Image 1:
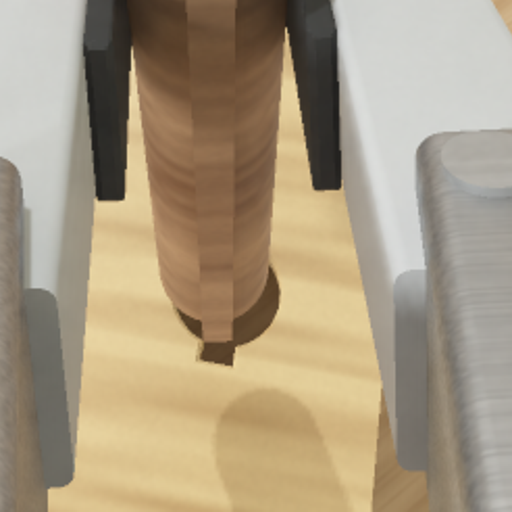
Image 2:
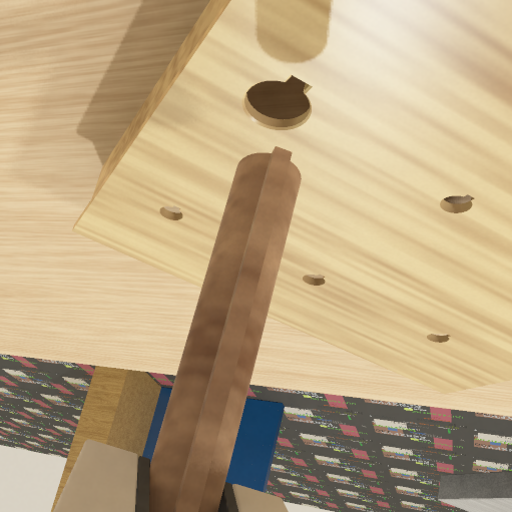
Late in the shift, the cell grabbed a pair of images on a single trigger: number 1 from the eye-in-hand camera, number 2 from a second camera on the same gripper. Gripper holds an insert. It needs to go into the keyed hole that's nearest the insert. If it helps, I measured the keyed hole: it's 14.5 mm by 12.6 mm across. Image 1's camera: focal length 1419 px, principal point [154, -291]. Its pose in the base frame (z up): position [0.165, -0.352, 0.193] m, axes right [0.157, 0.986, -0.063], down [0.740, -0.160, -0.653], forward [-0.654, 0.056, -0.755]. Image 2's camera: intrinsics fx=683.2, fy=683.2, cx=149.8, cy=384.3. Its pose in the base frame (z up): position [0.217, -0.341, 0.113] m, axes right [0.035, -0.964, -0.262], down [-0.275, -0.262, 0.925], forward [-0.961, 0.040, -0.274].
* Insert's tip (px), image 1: [213, 264]
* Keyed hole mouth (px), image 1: [227, 289]
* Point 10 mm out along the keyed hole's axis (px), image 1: [224, 258]
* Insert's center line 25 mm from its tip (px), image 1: [211, 179]
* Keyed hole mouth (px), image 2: [276, 106]
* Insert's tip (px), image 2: [268, 175]
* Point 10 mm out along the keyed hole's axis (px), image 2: [265, 150]
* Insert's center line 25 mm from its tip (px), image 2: [235, 295]
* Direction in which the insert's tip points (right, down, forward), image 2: [0.27, -0.91, 0.32]
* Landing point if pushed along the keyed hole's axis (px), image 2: [288, 98]
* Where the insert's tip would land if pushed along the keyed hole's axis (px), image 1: [217, 317]

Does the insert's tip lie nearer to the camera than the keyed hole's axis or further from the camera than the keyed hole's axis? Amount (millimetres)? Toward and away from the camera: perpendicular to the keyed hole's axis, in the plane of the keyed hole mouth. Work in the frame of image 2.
Nearer, 3 mm

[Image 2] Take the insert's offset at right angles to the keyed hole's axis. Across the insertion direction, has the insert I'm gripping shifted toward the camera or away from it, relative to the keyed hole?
It has shifted toward the camera.

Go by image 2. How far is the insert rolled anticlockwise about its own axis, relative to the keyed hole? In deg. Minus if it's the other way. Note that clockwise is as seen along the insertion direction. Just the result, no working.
13

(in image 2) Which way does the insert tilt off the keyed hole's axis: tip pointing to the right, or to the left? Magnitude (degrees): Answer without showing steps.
Right, 1 degree

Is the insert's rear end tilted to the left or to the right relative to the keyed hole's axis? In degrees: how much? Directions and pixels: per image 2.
Left, 1 degree

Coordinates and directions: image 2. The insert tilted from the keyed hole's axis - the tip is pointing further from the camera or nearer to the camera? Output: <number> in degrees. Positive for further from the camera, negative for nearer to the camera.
3

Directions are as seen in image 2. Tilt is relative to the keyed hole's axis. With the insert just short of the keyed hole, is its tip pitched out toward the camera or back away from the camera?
Back away from the camera

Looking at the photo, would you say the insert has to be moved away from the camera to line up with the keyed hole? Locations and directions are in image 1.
Yes

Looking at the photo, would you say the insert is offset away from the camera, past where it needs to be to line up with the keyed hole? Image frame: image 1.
No
